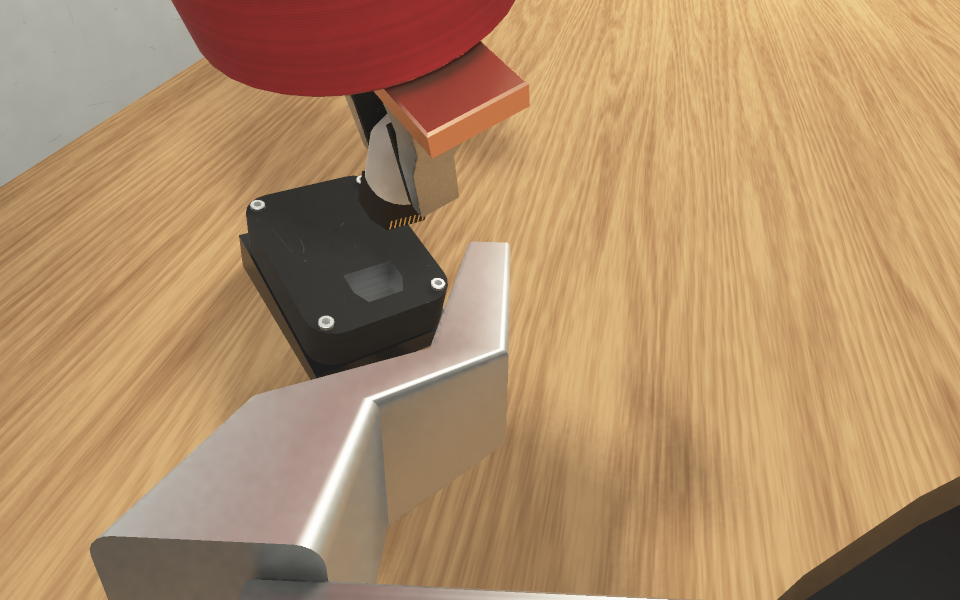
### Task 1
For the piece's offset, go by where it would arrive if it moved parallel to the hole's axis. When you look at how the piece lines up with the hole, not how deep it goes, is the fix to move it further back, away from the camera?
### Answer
Yes
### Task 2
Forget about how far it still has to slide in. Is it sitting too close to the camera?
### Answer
Yes
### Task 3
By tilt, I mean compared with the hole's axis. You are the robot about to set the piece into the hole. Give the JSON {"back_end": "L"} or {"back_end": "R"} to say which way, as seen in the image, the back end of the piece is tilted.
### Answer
{"back_end": "R"}
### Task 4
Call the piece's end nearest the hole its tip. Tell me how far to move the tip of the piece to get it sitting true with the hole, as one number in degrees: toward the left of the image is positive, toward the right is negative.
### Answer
-3°
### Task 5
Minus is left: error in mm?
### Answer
3.3 mm
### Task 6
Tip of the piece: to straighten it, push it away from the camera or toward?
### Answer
Toward
